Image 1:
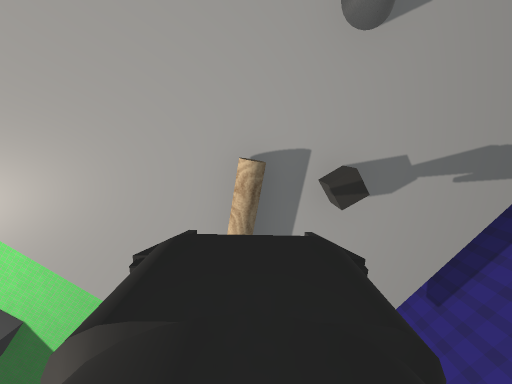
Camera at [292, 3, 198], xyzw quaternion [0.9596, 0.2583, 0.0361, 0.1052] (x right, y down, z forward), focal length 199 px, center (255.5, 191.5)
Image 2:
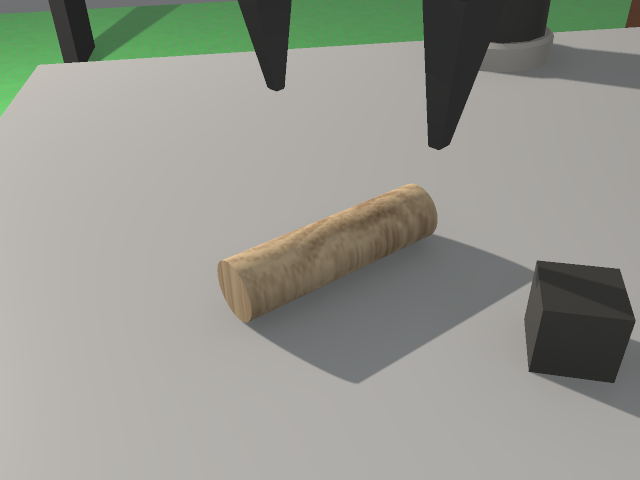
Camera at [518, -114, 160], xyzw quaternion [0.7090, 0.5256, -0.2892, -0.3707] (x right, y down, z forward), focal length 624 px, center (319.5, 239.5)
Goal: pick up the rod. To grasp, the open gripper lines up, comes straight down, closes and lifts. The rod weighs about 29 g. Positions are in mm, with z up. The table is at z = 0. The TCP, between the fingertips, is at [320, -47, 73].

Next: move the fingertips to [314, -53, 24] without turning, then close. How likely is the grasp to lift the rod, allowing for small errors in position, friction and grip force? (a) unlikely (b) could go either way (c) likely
a

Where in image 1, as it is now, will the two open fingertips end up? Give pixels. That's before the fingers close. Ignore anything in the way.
[203, 212] and [282, 214]
